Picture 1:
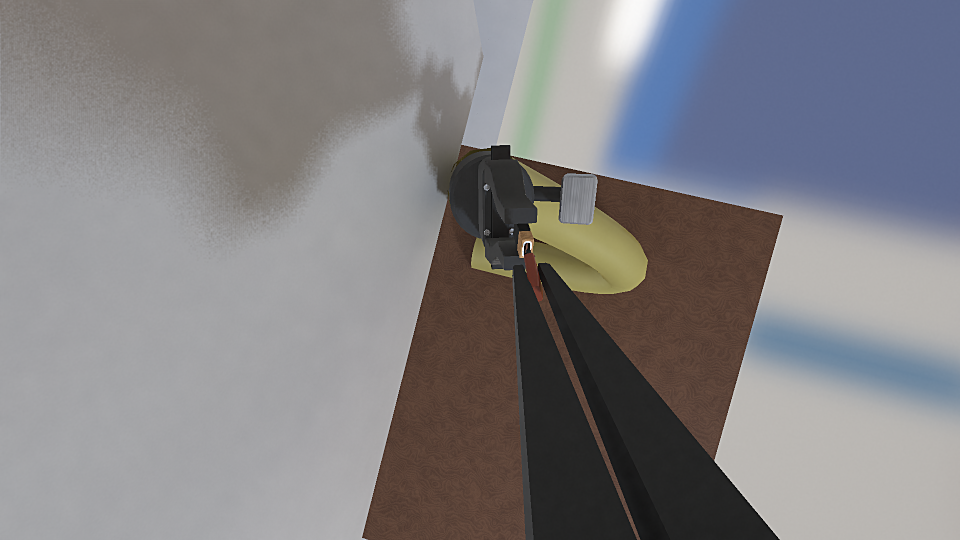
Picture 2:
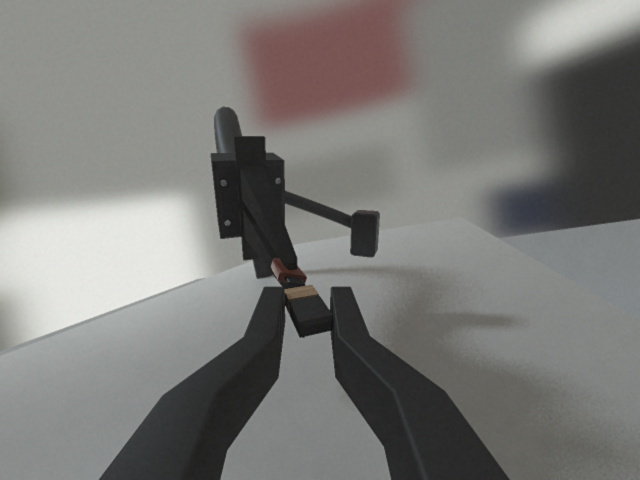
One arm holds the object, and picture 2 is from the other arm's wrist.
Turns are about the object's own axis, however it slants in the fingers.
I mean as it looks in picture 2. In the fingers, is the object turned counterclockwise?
No
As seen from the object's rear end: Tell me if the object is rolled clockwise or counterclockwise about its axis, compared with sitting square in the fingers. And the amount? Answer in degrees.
Counterclockwise, 18.8°
